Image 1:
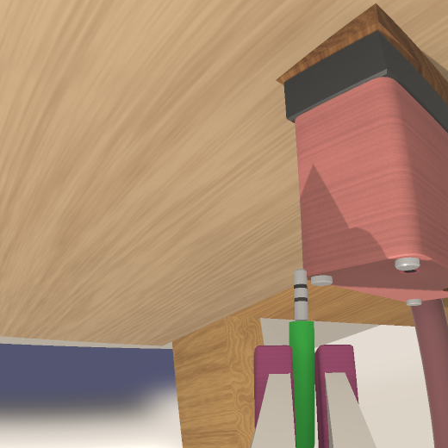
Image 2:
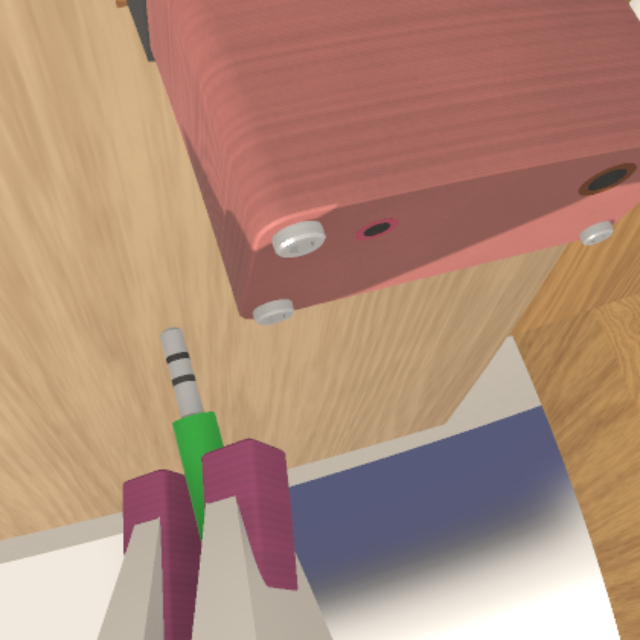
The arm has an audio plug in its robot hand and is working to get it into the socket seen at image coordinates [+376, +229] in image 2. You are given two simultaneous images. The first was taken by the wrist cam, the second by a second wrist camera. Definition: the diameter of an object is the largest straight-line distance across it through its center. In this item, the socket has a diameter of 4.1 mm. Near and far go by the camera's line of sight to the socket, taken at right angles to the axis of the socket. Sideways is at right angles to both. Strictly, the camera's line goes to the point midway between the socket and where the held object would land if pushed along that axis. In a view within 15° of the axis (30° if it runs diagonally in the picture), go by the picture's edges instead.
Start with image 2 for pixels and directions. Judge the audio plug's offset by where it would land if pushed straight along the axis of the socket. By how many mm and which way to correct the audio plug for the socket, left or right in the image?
32.8 mm right

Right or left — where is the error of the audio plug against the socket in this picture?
Left

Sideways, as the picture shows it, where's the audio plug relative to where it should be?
Too far left

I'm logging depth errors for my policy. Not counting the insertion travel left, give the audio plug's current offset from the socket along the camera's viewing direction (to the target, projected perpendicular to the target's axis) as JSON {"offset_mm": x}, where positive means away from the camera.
{"offset_mm": 11.4}

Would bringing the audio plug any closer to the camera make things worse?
No

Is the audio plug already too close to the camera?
No
